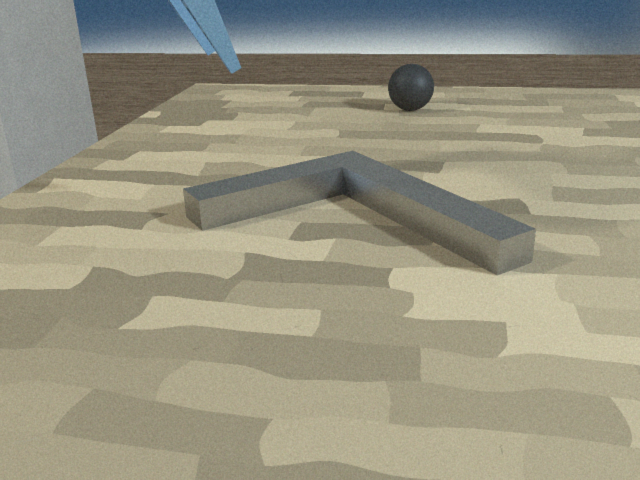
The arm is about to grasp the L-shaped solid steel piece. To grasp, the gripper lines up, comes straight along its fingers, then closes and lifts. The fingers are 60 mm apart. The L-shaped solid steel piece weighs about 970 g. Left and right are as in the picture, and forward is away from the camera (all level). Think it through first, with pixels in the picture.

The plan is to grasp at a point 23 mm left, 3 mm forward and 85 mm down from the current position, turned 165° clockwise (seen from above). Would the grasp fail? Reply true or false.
Open fingertips: (180, 182) and (221, 208)
Their height above the table: 6 mm
Way in: a finger hits the L-shaped solid steel piece at (233, 185).
Answer: true
